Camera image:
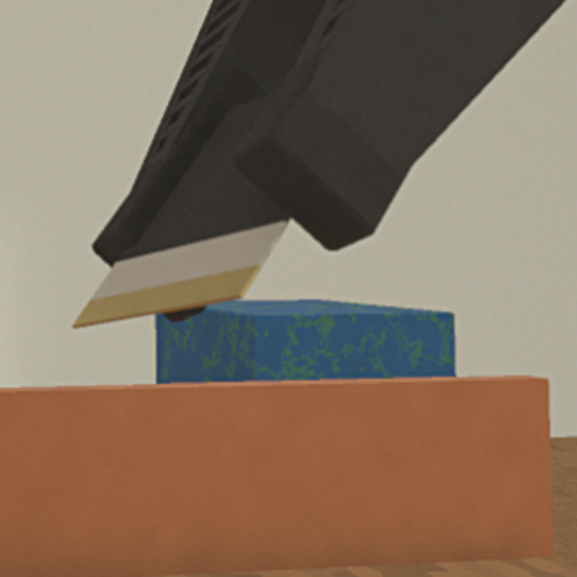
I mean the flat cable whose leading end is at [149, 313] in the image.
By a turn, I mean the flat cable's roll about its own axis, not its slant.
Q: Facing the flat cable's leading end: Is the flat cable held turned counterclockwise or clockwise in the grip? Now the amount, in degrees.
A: 11 degrees clockwise
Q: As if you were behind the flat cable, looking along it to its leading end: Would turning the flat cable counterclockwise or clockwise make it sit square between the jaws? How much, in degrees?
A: 11 degrees clockwise
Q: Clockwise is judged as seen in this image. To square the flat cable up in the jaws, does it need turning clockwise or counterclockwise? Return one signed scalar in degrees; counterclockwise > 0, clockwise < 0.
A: 11
